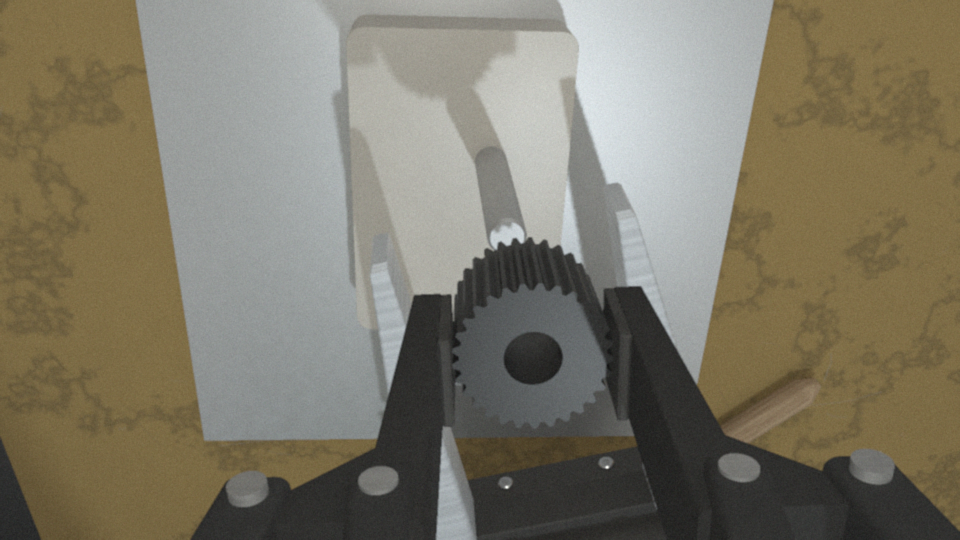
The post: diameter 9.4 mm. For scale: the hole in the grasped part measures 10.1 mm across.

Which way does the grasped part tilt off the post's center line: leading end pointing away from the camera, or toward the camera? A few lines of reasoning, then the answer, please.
If it were straight, the grasped part would be seen about 31° from end-on
It's seen about 24° from end-on
Its rear end leans 31 - 24 = 7° toward the camera, so its leading end points away from the camera
=> Away
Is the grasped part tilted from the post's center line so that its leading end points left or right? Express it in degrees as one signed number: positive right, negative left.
1
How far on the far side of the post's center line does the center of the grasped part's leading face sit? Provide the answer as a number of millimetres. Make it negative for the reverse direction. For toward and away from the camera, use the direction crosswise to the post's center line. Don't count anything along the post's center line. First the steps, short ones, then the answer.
Leading end at (524, 303), post at (507, 237)
Gap along the axis ≈ 34.8 mm
Pushed straight on, it lands at (507, 228)
Its miss has a component of 8.6 px toward the camera
Scale that way ≈ 3.84 px/mm
Offset = 8.6 / 3.84 = 2.2 mm
=> -2.2
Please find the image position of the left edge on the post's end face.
(490, 241)
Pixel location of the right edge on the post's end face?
(523, 233)
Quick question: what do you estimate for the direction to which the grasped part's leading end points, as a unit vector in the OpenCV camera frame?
[-0.01, -0.36, 0.93]
